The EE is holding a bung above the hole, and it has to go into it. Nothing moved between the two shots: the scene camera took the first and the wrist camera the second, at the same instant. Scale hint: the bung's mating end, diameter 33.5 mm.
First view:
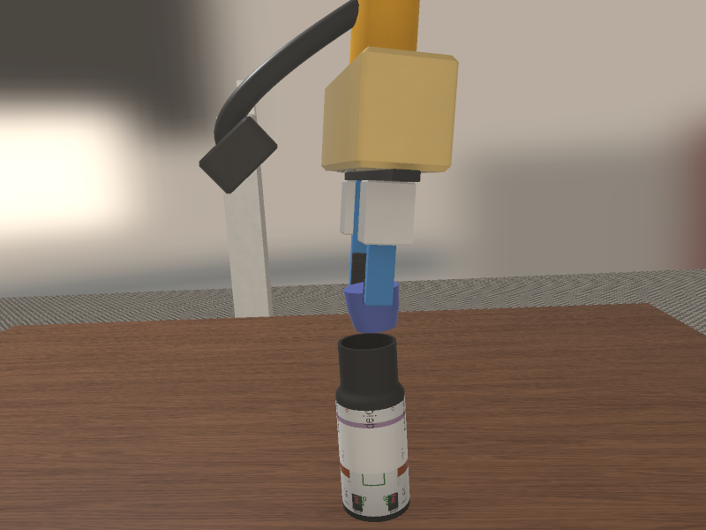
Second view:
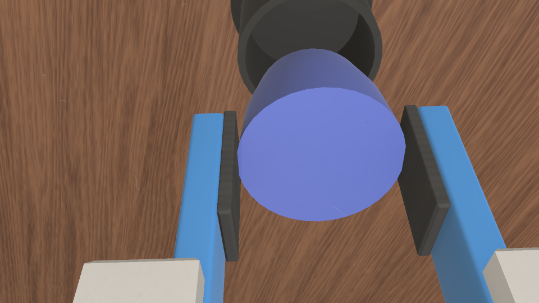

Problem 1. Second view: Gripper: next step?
Swing the bung's rear end 3° farther from the camera, pivoting on its leading end. Move the bung 1.3 mm right and 6.1 mm closer to the camera. Then slide it straight in.
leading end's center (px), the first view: [375, 326]
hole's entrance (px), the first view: [366, 341]
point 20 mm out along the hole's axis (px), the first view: [365, 311]
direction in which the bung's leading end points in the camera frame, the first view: [0.12, 0.98, 0.16]
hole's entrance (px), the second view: [309, 58]
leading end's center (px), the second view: [310, 97]
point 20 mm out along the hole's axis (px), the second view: [316, 101]
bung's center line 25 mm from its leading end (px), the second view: [320, 156]
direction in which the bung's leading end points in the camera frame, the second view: [-0.01, -0.60, 0.80]
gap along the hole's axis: 9.1 mm
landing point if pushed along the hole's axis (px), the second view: [307, 79]
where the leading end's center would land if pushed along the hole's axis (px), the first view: [376, 340]
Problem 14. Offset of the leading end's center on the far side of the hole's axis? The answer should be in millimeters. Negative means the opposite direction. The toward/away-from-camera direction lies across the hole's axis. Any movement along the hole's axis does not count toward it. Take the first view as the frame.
+1.0
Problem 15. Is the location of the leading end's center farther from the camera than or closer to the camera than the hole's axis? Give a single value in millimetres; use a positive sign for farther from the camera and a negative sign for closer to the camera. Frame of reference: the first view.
+1.0
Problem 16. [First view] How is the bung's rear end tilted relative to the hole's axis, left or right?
left
